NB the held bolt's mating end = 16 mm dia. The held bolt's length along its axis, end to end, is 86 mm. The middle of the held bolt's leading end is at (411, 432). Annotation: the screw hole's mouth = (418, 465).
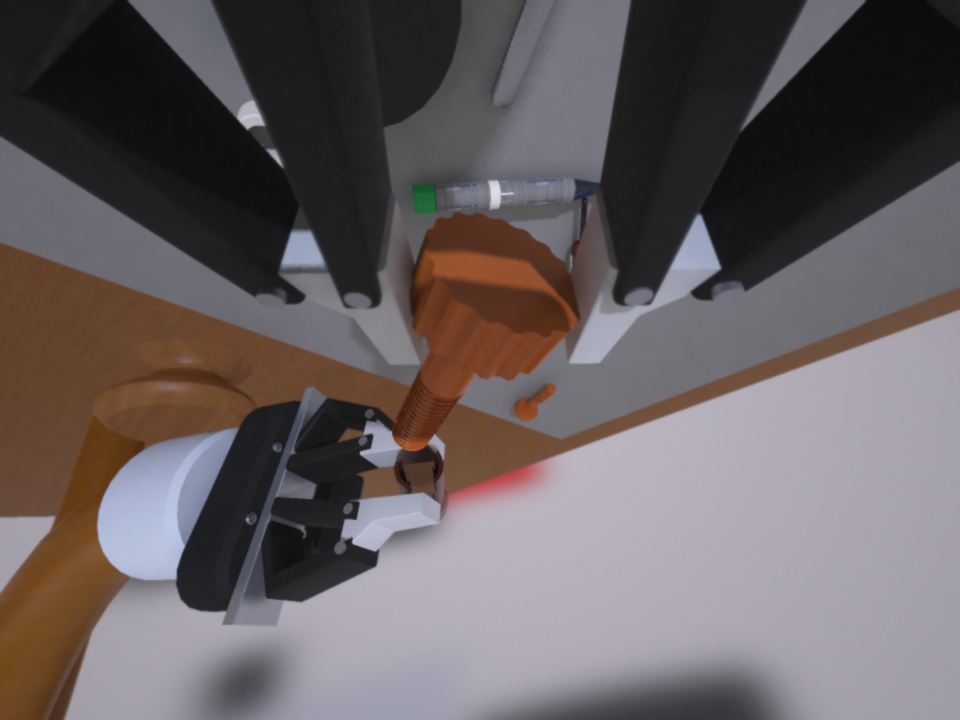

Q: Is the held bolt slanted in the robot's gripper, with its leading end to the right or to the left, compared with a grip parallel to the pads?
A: left
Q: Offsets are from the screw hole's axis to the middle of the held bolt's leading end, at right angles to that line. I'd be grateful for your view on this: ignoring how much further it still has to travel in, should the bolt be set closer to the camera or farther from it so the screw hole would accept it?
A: closer
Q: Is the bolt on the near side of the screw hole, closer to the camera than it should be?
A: No
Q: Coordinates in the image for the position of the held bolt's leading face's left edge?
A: (392, 434)
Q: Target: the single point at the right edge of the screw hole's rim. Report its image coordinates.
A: (438, 460)
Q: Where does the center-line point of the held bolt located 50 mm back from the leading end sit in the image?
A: (454, 360)
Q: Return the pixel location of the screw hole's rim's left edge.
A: (398, 471)
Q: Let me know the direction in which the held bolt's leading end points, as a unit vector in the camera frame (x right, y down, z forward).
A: [-0.39, 0.57, 0.72]
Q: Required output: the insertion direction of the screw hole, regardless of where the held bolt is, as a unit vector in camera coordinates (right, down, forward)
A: [-0.06, 0.61, 0.79]
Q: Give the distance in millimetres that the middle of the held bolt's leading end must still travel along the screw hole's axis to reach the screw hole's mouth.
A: 22.4 mm
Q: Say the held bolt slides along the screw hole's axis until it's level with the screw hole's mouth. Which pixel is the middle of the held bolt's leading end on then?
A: (415, 455)
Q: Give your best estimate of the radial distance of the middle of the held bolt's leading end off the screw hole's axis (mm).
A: 5.1 mm
